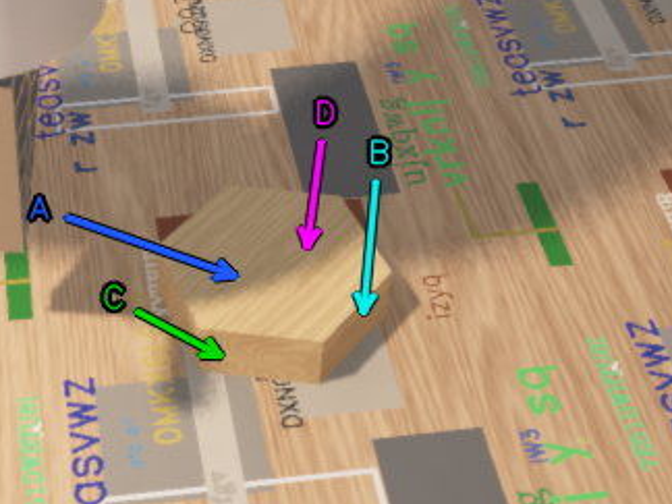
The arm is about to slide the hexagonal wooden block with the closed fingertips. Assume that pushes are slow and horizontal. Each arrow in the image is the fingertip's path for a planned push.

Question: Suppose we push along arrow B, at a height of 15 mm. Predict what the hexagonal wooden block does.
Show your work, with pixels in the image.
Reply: The push goes from (375, 181) to (363, 311).
In the image, it goes mostly down.
The center of mass is at (271, 281). Projected to the push's height, it's at (272, 271).
The push's line passes right of the center of mass.
Pushing down, right of the center of mass, turns it clockwise.
Answer: It slides, and turns clockwise by about 25° (seen from above).
